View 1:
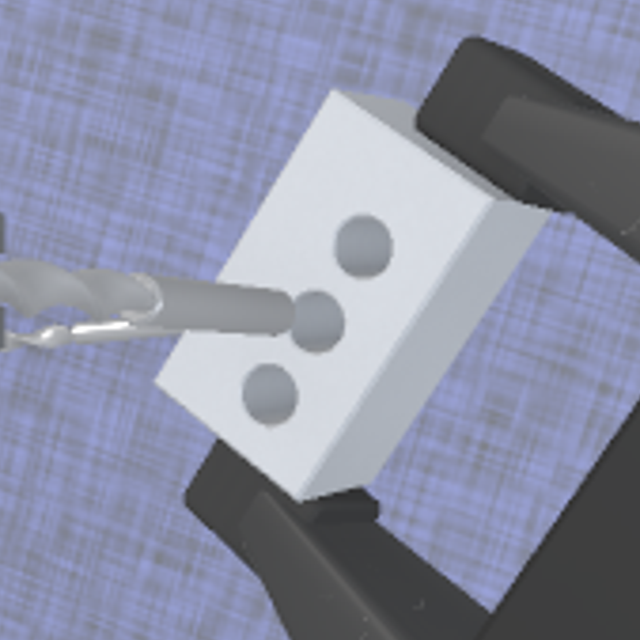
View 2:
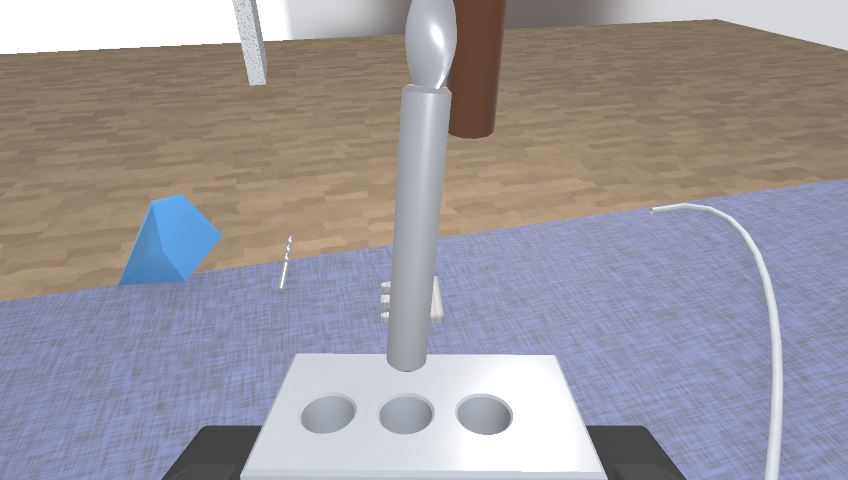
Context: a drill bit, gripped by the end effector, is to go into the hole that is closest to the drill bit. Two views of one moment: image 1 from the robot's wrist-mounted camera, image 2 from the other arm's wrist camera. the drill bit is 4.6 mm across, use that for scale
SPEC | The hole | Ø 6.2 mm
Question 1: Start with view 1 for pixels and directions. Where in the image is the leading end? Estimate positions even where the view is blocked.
[275, 312]
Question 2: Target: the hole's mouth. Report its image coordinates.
[314, 322]
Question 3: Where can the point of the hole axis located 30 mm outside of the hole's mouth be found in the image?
[170, 333]
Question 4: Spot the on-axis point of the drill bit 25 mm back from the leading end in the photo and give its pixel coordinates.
[163, 302]
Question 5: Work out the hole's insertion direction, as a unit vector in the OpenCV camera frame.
[0.55, 0.00, 0.84]
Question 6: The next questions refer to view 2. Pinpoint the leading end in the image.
[406, 361]
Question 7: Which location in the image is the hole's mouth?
[405, 412]
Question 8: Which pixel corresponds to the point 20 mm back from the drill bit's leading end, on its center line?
[418, 195]
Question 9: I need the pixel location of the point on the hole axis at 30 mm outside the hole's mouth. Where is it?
[400, 155]
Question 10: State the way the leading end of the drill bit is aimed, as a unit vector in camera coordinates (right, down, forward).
[-0.08, 0.93, 0.37]
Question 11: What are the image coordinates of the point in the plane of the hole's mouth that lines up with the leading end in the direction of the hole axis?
[406, 400]
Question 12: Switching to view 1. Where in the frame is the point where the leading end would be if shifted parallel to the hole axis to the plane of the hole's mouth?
[300, 311]
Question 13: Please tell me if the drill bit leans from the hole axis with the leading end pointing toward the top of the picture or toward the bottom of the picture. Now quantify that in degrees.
4° down
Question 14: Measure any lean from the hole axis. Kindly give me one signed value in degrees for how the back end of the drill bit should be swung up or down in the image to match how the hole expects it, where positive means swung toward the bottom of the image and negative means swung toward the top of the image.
+4°
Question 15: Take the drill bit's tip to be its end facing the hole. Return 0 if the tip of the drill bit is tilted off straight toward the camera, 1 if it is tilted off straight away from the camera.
1
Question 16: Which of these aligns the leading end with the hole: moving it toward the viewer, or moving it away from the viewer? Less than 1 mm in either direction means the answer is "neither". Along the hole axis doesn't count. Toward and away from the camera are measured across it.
Toward
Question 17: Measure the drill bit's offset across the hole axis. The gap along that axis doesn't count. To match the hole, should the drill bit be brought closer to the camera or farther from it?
Closer
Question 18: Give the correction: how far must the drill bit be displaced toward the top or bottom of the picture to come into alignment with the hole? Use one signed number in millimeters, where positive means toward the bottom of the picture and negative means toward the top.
+1.3 mm
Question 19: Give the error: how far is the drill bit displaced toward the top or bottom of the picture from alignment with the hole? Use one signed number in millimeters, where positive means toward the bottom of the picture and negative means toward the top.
-1.3 mm
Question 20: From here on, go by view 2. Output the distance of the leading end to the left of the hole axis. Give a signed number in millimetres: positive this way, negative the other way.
-0.2
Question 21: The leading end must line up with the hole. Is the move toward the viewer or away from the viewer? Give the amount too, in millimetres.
2.0 mm toward
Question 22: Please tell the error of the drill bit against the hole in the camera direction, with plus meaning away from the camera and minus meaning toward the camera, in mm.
+2.0 mm
